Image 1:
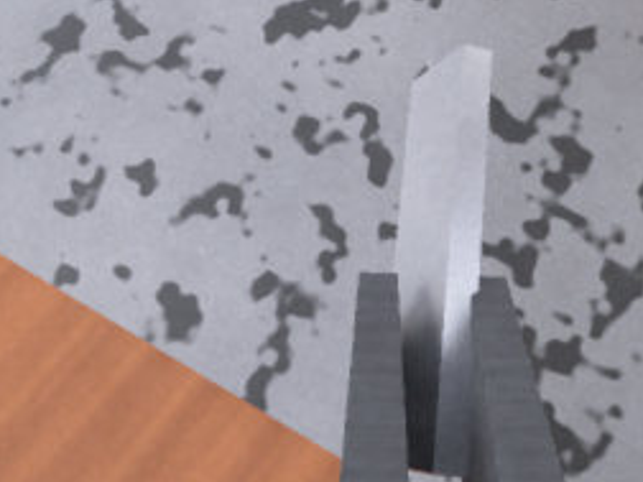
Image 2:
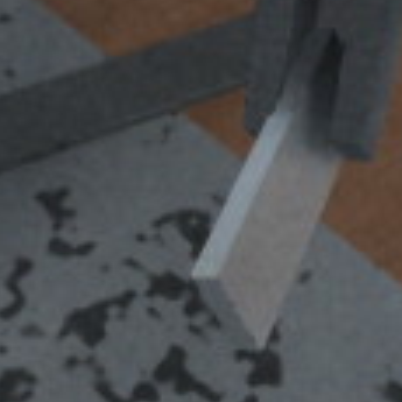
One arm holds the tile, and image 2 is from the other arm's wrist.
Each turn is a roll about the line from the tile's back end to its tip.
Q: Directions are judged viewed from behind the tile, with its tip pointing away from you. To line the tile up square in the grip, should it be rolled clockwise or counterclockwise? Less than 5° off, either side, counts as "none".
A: counterclockwise
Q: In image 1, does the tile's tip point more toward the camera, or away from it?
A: away
